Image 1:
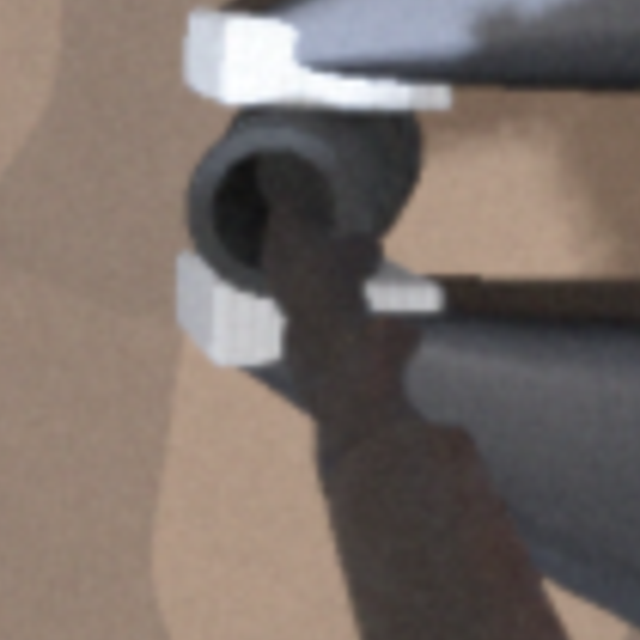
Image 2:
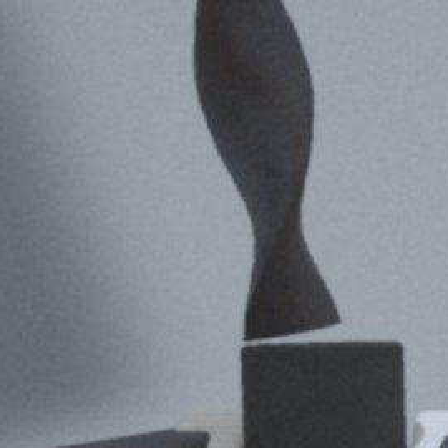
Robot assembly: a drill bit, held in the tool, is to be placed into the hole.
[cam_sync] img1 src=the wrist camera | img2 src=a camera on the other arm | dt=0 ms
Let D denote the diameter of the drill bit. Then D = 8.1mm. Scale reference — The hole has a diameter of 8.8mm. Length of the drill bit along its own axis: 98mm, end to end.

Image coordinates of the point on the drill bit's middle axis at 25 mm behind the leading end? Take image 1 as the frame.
(350, 336)
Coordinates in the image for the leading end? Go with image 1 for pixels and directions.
(315, 239)
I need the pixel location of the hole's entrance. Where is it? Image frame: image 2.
(322, 342)
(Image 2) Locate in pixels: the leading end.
(293, 330)
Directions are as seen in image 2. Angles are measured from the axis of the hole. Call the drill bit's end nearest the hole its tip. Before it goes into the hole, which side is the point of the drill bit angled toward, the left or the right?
It's angled toward the right.
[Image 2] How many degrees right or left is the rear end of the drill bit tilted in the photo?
7° left.
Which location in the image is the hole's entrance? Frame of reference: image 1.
(273, 211)
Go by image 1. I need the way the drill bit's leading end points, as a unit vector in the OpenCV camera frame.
[-0.03, -0.19, 0.98]
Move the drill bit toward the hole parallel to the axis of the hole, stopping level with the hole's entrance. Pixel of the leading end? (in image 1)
(316, 237)
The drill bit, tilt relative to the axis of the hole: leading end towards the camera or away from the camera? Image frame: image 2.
Away
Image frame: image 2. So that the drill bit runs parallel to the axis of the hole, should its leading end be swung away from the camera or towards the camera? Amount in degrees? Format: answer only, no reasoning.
10° towards
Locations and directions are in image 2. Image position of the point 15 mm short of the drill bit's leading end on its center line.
(261, 124)
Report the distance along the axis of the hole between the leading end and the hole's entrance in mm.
0.9 mm
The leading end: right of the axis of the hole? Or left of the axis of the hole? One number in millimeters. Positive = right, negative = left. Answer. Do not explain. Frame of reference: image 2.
-2.2
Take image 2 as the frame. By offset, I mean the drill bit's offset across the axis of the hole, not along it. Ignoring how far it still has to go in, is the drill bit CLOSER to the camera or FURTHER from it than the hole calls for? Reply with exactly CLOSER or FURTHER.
CLOSER
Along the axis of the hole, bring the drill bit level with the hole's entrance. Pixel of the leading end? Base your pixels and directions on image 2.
(293, 343)
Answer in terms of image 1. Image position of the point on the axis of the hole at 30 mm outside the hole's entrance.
(207, 277)
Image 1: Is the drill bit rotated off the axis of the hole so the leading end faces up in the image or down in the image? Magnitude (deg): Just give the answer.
5° up
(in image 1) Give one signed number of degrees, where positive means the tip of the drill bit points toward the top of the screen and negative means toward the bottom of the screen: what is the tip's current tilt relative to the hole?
5
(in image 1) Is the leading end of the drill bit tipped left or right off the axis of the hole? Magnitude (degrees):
11° left
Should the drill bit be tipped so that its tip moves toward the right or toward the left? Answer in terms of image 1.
Its tip should move toward the right.
